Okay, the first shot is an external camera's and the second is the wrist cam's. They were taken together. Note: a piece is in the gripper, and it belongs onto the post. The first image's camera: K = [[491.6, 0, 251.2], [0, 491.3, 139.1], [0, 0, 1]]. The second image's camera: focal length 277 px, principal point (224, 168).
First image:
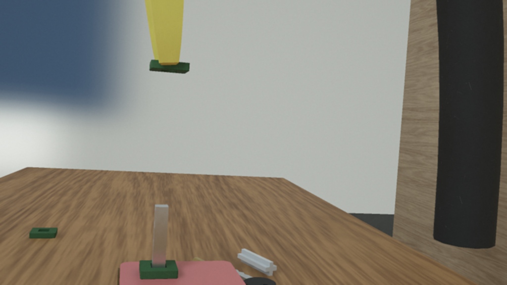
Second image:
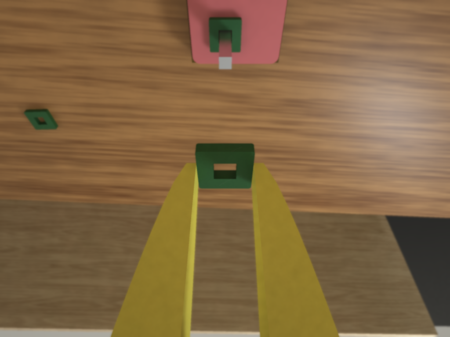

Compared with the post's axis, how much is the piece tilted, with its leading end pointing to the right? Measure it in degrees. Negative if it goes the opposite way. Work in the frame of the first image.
0
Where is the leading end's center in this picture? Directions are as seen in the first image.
(168, 71)
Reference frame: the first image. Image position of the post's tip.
(161, 205)
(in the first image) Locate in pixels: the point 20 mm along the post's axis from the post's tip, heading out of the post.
(163, 172)
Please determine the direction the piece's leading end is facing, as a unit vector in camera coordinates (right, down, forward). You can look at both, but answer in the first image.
[-0.06, 1.00, 0.04]
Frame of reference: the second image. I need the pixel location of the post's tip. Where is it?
(225, 63)
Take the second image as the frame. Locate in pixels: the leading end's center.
(225, 162)
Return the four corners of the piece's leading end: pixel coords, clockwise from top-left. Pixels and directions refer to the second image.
(195, 142), (254, 142), (250, 179), (199, 179)
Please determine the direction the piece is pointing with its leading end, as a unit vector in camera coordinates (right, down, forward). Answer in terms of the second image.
[0.00, -0.75, 0.66]
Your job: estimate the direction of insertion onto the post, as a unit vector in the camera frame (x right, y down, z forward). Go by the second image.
[0.00, -0.75, 0.66]
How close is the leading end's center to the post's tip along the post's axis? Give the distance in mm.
81 mm
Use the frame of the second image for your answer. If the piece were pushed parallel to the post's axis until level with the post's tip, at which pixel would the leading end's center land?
(225, 63)
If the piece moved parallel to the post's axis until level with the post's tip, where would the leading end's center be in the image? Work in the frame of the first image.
(161, 205)
